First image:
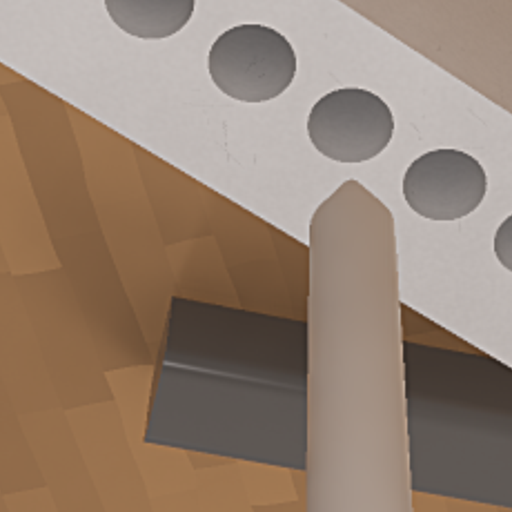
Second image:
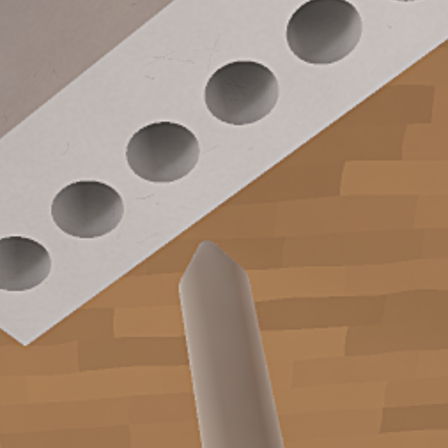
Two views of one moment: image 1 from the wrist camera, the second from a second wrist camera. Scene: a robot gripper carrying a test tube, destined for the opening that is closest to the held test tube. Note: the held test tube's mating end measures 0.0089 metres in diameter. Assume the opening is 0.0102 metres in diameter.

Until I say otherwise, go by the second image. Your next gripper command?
Shift the test tube 4 mm to the left and 1 mm toward the viewer. Then push it straight in.
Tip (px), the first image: (351, 188)
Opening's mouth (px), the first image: (350, 125)
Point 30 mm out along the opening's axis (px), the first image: (353, 268)
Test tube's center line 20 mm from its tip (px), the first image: (354, 295)
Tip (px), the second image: (207, 247)
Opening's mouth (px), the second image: (163, 152)
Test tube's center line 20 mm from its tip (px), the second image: (225, 351)
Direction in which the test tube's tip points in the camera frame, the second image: [-0.16, -0.66, 0.74]
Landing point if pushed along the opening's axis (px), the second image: (191, 156)
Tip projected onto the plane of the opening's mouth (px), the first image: (349, 96)
